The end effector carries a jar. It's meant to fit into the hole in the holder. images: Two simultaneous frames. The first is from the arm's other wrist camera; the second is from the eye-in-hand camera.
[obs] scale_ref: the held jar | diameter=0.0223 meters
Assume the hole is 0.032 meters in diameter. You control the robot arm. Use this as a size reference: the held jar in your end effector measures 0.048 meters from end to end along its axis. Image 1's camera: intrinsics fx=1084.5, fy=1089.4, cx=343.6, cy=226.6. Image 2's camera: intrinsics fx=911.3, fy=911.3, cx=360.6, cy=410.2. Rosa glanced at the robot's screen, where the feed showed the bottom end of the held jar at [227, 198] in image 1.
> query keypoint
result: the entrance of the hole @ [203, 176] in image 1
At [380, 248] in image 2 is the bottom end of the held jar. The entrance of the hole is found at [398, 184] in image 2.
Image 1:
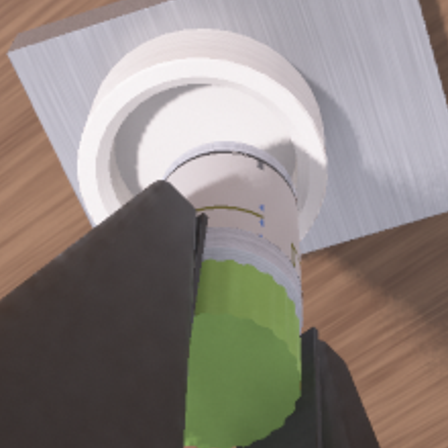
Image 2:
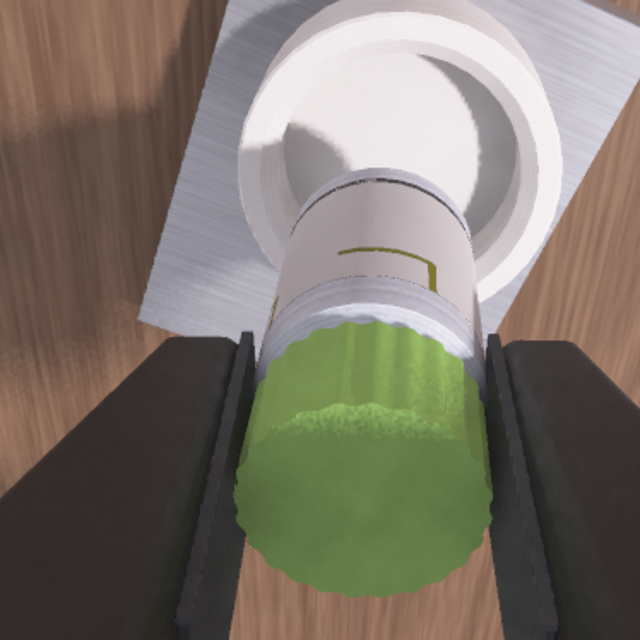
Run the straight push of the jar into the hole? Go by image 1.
Not yet. Move the jar 4.2 mm left. Then slide it straight in.
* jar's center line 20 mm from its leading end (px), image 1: [223, 264]
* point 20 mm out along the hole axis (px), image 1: [196, 236]
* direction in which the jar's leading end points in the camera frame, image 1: [-0.06, -0.50, 0.86]
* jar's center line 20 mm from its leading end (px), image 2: [374, 332]
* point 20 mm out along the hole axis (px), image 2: [395, 254]
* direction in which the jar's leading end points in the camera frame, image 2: [0.05, -0.59, 0.81]
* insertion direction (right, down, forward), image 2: [0.05, -0.59, 0.81]
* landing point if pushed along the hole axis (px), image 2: [383, 214]
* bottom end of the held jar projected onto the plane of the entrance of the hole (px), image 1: [229, 170]
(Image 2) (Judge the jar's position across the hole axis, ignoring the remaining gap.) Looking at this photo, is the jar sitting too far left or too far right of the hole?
It's sitting too far left.
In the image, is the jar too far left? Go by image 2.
Yes
